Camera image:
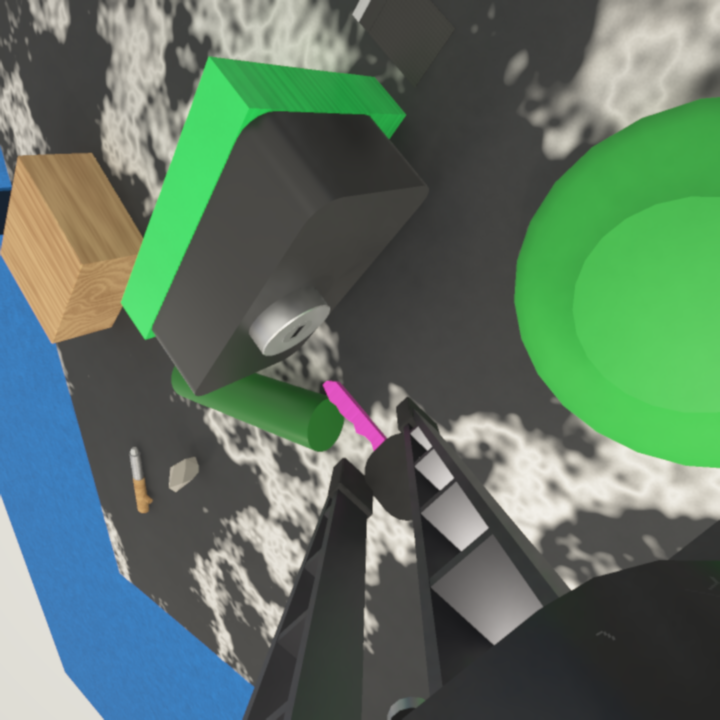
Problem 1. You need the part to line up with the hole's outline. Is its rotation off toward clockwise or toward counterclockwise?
It's off toward clockwise.

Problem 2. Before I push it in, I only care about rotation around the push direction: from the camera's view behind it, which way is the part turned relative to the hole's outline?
Clockwise

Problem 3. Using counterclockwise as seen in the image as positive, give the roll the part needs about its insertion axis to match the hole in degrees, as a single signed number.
20.9

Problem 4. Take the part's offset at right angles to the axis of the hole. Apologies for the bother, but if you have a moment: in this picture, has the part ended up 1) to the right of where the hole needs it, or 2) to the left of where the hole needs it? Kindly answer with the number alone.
2

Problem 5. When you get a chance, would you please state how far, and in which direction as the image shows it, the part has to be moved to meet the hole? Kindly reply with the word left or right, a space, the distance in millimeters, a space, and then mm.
right 2.2 mm

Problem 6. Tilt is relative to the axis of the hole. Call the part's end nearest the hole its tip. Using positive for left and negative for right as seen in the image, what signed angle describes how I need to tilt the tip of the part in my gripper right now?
-4.0°

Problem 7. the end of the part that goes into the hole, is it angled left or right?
left

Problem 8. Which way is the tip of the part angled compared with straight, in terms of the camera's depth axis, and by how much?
Away from the camera, 9.8°

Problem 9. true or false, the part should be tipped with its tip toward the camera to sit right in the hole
true

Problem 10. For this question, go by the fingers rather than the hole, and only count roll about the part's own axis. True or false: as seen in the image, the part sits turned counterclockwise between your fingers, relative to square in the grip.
True
